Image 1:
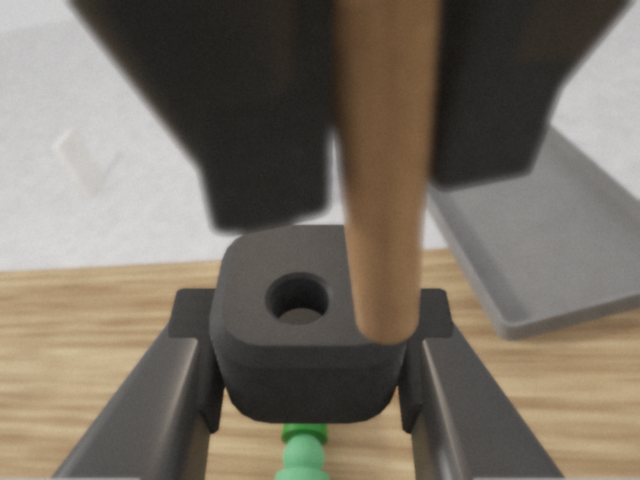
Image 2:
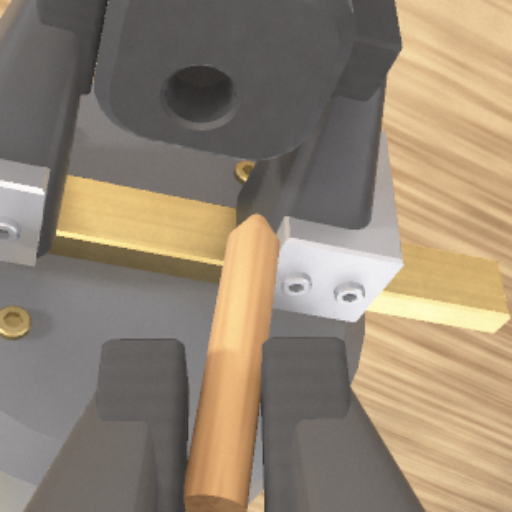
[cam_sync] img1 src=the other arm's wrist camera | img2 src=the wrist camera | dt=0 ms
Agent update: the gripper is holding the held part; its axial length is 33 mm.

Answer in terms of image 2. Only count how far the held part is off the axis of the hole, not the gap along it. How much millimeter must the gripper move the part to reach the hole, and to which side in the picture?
6.0 mm to the left

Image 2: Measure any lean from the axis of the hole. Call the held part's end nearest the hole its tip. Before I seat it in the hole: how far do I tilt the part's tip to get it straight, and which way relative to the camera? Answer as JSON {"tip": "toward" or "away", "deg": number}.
{"tip": "away", "deg": 2}

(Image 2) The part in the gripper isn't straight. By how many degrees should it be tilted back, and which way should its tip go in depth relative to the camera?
2°, tip away from the camera

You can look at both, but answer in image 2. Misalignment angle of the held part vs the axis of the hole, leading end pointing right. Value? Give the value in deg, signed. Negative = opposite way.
8

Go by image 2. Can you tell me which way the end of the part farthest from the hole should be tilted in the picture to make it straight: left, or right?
Right

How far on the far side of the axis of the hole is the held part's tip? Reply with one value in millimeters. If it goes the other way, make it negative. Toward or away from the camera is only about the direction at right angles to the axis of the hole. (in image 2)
11.9
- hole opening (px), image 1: (299, 297)
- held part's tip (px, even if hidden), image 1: (387, 335)
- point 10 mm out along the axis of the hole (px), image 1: (296, 239)
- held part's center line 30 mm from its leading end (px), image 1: (378, 35)
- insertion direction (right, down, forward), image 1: [0.00, 0.72, 0.70]
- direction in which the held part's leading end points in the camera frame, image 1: [0.12, 0.66, 0.74]
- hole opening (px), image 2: (200, 98)
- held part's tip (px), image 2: (257, 219)
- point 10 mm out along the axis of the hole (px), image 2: (198, 163)
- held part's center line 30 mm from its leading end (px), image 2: (218, 477)
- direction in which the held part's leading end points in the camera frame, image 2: [0.14, -0.78, 0.61]
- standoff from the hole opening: 6.2 mm
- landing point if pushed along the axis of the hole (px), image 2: (255, 180)
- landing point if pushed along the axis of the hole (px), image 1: (381, 368)

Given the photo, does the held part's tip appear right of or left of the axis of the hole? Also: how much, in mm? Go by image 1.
right, 9.8 mm

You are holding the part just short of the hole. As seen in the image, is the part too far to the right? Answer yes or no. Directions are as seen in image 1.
Yes
